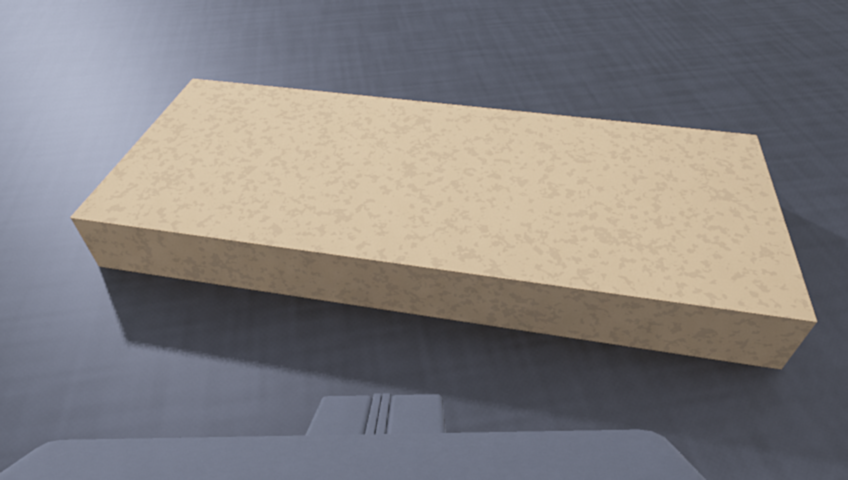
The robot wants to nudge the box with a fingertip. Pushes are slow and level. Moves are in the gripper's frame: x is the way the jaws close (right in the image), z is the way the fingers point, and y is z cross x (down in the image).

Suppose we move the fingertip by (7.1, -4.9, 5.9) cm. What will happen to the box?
It slides, and turns counterclockwise by about 30° (seen from above).

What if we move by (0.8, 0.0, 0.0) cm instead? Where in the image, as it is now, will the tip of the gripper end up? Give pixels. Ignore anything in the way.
(416, 411)

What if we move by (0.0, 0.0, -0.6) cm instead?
(380, 422)
